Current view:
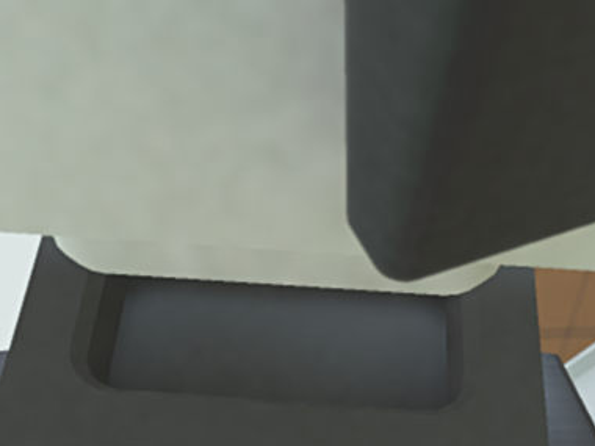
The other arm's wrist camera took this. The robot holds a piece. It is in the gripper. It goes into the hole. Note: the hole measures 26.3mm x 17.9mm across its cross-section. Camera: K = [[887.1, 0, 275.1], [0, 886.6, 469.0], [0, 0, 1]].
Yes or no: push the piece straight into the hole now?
Yes. It's lined up and straight, so guide it straight in.
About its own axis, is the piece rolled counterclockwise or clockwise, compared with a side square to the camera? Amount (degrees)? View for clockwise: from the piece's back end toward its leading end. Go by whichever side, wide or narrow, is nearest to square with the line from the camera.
clockwise, 4°
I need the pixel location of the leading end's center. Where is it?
(283, 182)
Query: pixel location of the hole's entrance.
(281, 289)
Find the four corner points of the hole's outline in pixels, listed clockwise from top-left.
(121, 190), (461, 211), (468, 405), (76, 378)
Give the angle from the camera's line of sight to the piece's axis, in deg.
48°
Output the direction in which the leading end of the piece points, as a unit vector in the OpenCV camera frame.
[-0.01, 0.50, 0.87]
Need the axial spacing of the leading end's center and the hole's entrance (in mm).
9.9 mm
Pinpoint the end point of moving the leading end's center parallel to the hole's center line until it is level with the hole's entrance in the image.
(282, 290)
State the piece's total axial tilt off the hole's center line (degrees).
0°
